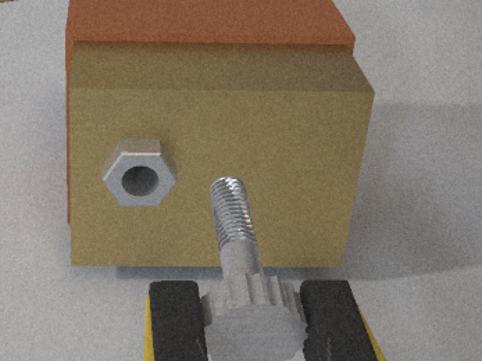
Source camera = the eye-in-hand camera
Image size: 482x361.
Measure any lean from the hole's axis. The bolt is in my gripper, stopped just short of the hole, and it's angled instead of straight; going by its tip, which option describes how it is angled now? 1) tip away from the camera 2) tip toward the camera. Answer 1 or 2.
2
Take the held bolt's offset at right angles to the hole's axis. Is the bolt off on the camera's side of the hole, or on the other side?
the camera's side
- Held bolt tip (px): [227, 188]
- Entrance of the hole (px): [140, 181]
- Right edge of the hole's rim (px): [158, 179]
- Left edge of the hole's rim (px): [121, 183]
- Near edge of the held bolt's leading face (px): [226, 175]
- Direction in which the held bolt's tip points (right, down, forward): [-0.03, -0.55, 0.83]
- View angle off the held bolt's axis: 44 deg
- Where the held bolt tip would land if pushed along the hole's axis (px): [211, 115]
